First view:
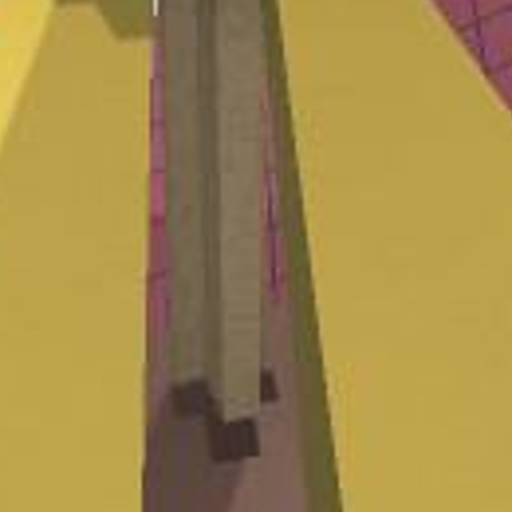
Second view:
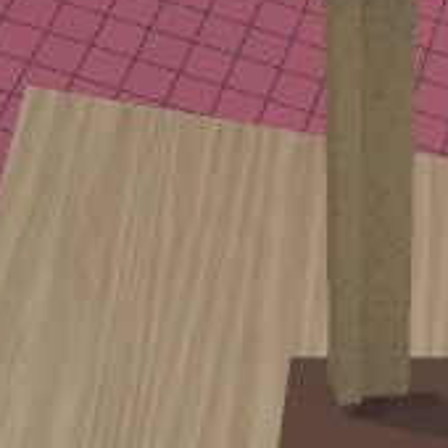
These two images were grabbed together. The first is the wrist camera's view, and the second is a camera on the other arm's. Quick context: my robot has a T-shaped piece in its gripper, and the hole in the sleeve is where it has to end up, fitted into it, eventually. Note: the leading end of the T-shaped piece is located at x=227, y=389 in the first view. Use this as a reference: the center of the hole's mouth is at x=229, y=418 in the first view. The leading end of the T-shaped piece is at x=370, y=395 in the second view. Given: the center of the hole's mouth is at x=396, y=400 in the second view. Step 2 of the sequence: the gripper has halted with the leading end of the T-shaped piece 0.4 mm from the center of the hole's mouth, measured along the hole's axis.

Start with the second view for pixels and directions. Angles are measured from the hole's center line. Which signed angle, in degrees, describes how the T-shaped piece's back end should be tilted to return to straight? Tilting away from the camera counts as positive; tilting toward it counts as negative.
-6°
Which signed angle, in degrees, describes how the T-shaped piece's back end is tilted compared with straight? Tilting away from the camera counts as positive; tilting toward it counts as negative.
+6°
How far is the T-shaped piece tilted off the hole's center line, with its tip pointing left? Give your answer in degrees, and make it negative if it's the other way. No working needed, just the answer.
0
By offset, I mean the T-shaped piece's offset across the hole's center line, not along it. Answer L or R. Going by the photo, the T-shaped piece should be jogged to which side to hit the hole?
R
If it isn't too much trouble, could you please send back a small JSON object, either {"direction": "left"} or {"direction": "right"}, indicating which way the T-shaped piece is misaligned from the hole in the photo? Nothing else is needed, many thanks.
{"direction": "left"}
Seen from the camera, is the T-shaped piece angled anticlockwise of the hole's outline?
Yes
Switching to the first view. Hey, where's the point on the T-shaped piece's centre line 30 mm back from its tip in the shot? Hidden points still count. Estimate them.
x=222, y=83
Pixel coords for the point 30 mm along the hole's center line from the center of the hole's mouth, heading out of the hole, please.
x=181, y=115
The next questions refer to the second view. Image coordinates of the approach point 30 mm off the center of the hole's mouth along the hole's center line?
x=401, y=78
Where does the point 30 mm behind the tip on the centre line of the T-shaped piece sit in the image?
x=371, y=69
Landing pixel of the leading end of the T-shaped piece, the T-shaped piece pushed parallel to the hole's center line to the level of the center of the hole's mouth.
x=369, y=398
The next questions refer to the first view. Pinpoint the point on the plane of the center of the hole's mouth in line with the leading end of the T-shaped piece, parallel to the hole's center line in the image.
x=228, y=393
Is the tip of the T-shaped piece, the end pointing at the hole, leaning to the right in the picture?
No
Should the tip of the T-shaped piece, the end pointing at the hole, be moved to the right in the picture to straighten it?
Yes
